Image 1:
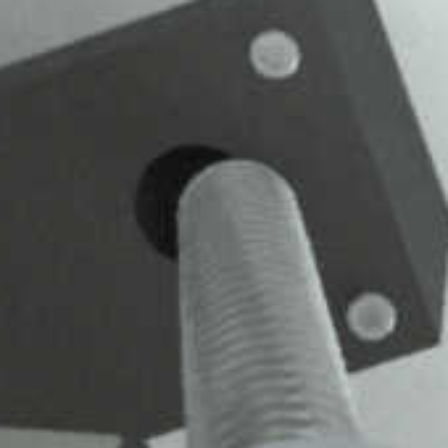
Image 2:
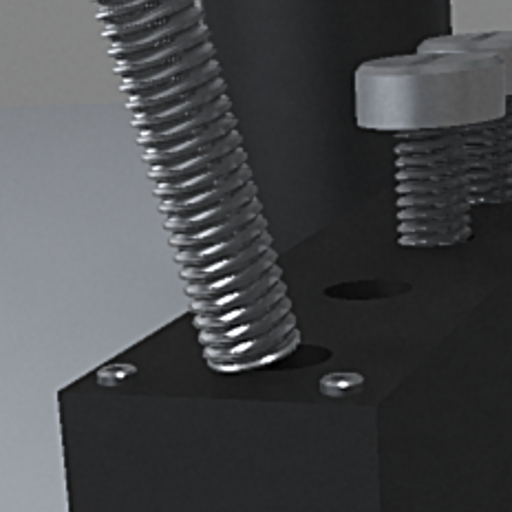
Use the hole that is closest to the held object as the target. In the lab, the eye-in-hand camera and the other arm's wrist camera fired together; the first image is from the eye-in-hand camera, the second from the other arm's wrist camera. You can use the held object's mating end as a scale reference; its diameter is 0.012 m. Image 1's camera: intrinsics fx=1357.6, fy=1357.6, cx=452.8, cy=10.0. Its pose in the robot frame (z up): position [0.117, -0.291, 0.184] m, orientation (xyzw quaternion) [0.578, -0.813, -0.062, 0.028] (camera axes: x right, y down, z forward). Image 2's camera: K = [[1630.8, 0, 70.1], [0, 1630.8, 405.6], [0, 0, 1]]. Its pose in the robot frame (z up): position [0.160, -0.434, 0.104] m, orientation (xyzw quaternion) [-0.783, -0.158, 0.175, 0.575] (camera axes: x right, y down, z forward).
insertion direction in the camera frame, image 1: [0.03, -0.13, 0.99]
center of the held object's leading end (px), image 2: (254, 353)
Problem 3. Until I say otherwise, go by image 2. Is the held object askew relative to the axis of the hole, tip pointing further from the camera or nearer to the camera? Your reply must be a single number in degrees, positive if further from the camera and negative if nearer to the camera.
+7
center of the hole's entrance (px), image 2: (280, 356)
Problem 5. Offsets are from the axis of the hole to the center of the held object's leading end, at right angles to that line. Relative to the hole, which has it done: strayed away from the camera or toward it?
toward
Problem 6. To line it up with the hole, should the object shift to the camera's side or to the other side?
the other side
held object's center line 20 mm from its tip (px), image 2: (207, 200)
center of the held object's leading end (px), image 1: (237, 213)
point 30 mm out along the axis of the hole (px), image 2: (266, 111)
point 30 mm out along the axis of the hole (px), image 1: (114, 311)
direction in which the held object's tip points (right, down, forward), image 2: [0.32, 0.88, 0.36]
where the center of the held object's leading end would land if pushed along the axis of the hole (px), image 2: (255, 365)
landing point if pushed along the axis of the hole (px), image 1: (240, 209)
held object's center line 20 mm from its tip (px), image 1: (251, 297)
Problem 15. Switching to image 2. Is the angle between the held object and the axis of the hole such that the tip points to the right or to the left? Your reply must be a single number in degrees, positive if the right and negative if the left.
+12
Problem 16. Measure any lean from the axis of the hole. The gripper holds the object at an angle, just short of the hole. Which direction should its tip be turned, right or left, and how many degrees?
Left, 12 degrees
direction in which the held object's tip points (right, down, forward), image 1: [-0.21, -0.21, 0.95]
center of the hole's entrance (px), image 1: (196, 205)
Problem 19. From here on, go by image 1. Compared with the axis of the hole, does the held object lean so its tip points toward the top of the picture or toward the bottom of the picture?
up
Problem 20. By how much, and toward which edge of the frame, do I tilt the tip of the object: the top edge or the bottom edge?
5° toward the bottom edge
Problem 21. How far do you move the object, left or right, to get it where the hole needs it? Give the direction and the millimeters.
4 mm left
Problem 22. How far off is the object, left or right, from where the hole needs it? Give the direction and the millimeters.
4 mm right
